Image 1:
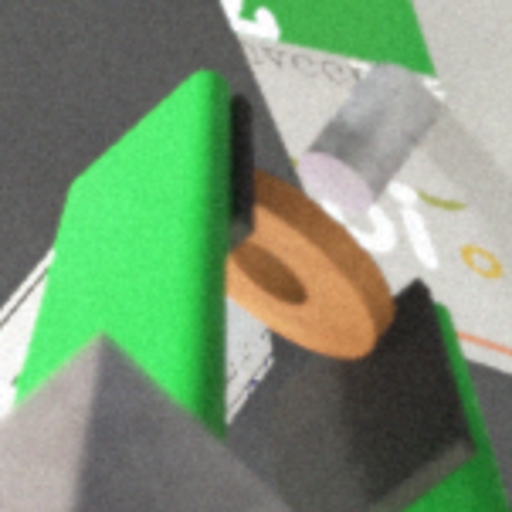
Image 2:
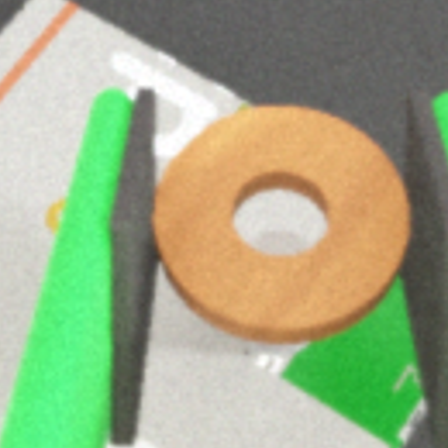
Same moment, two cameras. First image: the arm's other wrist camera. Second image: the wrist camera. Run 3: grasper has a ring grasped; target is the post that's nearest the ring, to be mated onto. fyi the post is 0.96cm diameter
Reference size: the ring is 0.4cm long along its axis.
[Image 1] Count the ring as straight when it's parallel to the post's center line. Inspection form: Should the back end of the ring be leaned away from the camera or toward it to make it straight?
The back end should be leaned 3° toward the camera.
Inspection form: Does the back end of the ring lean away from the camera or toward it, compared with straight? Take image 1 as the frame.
The back end leans 3° away from the camera.
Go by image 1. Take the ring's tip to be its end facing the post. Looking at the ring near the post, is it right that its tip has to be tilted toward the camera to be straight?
No
